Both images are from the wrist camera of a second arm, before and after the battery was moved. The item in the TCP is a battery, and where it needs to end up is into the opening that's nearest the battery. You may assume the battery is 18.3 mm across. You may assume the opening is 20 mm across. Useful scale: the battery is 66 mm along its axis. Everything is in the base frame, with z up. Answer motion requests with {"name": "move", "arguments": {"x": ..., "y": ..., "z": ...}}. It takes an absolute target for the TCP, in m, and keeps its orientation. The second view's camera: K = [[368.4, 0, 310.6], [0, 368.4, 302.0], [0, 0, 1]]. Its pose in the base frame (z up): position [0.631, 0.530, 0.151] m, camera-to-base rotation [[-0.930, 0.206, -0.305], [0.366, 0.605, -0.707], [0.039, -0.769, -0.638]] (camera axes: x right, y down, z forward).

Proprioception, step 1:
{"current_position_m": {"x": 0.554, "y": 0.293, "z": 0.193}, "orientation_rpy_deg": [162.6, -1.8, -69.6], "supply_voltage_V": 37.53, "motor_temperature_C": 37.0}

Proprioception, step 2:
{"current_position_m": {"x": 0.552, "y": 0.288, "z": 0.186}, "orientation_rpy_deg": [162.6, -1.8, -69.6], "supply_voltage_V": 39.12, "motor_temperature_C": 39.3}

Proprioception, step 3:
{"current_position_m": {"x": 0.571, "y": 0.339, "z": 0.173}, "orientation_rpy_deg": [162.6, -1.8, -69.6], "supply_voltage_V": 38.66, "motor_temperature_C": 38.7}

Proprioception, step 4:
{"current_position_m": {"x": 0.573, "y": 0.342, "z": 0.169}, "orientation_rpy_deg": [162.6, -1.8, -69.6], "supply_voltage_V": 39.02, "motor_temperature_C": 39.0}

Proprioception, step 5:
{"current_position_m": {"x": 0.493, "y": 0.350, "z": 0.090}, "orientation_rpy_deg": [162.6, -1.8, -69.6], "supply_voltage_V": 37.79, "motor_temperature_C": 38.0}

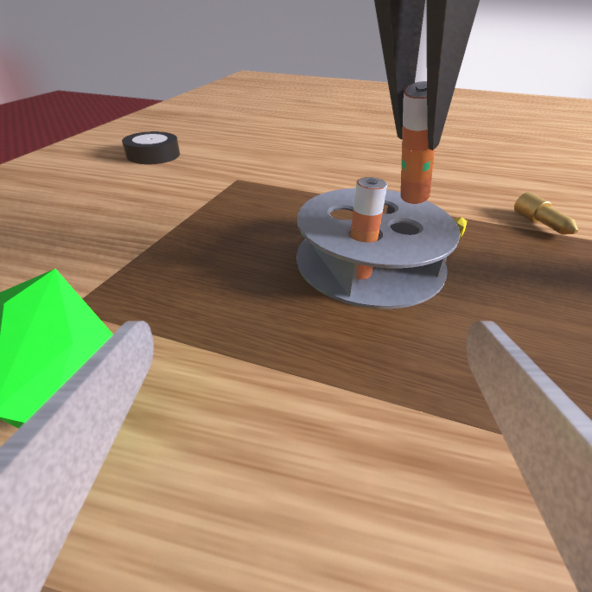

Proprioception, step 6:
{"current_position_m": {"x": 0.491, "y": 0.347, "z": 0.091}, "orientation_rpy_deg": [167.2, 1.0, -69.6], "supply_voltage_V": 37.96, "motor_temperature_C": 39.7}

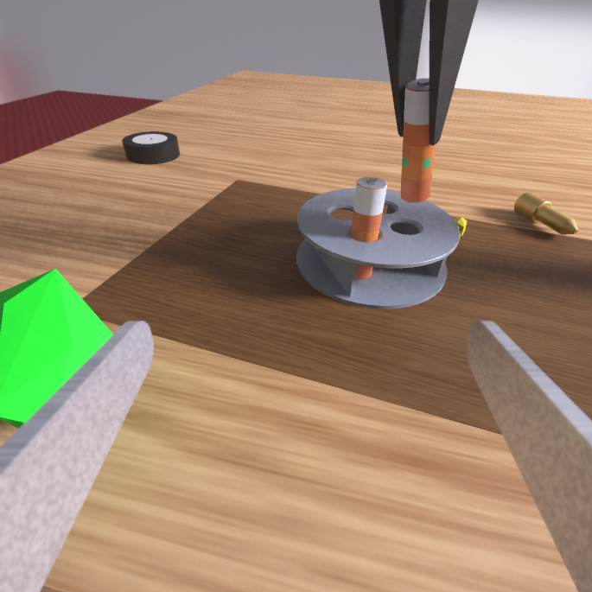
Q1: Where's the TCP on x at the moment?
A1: 0.491
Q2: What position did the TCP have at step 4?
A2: {"x": 0.573, "y": 0.342, "z": 0.169}
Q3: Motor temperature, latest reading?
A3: 39.7 C
